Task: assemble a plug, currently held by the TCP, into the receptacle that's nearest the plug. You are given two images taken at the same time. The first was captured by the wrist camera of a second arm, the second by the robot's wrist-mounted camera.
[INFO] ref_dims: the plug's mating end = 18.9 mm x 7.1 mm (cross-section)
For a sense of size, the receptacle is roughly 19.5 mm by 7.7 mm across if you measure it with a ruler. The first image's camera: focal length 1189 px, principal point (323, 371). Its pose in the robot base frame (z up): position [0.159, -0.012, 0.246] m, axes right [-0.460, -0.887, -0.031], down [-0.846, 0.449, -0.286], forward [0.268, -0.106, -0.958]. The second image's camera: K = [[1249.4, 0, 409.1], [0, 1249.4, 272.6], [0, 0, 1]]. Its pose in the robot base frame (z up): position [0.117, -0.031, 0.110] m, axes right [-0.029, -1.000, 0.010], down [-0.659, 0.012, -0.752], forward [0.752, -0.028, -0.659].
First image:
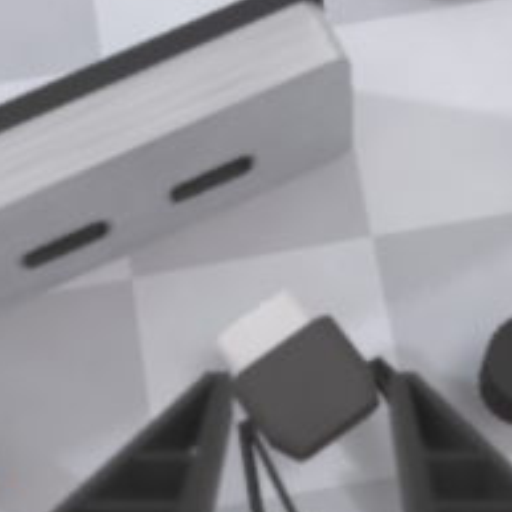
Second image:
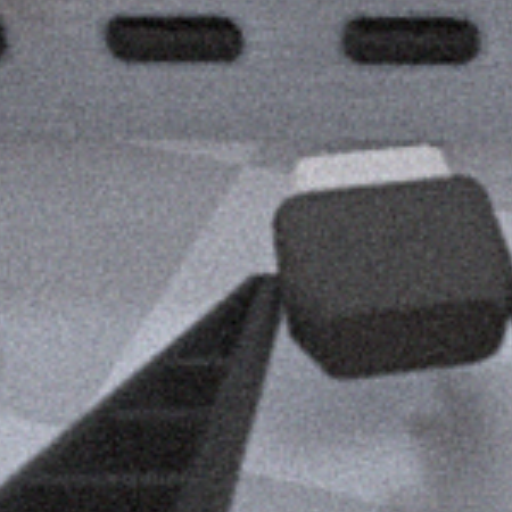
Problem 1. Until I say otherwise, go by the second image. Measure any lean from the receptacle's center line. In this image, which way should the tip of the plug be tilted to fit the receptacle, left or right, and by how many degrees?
Right, 10 degrees

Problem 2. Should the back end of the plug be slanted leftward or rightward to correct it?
It should be slanted leftward.

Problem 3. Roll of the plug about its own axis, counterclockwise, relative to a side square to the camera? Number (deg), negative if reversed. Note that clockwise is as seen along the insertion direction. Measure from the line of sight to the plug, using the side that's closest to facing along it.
-11
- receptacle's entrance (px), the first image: (211, 179)
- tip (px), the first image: (252, 317)
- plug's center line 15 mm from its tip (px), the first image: (295, 374)
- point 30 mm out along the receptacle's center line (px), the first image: (271, 298)
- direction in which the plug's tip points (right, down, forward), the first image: [-0.59, -0.76, 0.26]
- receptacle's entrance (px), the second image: (411, 41)
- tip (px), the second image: (368, 174)
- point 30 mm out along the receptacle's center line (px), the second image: (411, 168)
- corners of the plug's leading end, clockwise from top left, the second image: (289, 158), (445, 141), (444, 189), (292, 205)
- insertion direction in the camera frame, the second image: [0.00, -0.66, 0.75]
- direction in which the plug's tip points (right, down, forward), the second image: [-0.18, -0.64, 0.75]
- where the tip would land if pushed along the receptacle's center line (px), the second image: (374, 37)
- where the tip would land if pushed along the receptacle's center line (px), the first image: (188, 187)
